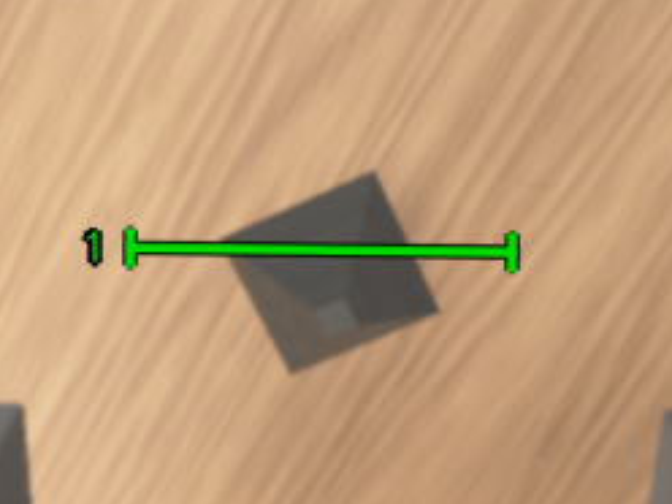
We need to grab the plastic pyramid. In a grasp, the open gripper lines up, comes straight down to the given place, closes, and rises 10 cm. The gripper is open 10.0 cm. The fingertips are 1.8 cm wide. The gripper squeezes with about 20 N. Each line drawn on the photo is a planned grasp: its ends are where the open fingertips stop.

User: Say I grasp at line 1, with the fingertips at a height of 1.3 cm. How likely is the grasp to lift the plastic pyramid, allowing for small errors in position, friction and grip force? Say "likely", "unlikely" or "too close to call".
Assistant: unlikely
